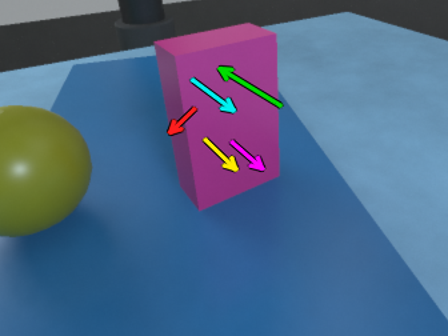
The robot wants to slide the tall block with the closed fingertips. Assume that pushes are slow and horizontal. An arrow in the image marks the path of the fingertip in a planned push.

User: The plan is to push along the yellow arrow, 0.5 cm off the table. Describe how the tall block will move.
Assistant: It slides, and turns clockwise by about 15° (seen from above).
